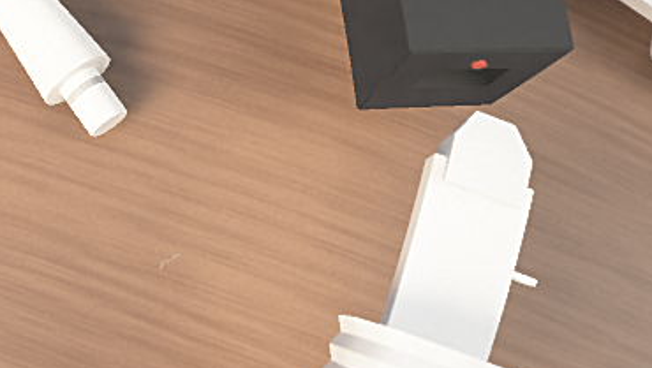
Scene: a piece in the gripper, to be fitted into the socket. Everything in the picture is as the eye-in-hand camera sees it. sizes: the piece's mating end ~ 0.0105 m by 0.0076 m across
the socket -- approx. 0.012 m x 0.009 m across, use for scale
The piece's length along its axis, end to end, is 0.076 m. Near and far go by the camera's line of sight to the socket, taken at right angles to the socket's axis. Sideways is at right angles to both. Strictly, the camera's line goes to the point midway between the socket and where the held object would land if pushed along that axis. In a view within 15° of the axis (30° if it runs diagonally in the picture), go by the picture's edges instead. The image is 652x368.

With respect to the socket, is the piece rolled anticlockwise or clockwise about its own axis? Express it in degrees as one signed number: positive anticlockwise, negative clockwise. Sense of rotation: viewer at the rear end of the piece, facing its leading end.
2
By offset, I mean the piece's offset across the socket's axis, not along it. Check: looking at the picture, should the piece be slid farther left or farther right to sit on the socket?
Farther left
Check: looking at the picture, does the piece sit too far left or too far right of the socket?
Too far right
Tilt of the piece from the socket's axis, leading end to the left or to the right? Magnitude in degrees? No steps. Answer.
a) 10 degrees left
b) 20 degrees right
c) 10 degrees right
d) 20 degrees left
b
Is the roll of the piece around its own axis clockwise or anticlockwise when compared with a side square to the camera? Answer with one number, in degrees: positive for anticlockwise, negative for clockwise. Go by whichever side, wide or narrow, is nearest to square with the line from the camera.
-17
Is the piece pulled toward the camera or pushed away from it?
pulled
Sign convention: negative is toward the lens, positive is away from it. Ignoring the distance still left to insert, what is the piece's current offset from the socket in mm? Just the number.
-8.0
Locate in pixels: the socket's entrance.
[460, 78]
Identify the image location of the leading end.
[491, 121]
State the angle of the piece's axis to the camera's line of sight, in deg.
72 degrees
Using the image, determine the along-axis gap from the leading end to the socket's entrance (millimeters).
7.8 mm
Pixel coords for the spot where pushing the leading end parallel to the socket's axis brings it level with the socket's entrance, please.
[481, 60]
